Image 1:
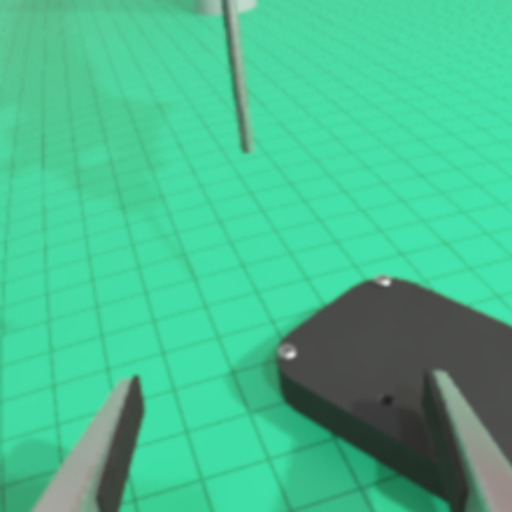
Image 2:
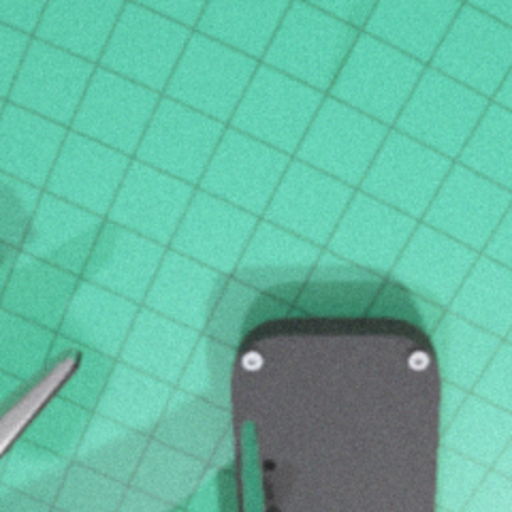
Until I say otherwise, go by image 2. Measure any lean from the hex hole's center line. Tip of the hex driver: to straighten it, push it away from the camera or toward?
Toward
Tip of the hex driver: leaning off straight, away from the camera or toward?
Away
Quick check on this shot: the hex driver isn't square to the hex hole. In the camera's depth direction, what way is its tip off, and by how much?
Away from the camera, 8°
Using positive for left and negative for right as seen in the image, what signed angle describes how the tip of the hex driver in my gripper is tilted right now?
5°
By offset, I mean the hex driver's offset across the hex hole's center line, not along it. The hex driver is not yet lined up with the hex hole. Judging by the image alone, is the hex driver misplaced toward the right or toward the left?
Toward the left
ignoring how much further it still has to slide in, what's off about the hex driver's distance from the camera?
it's too close
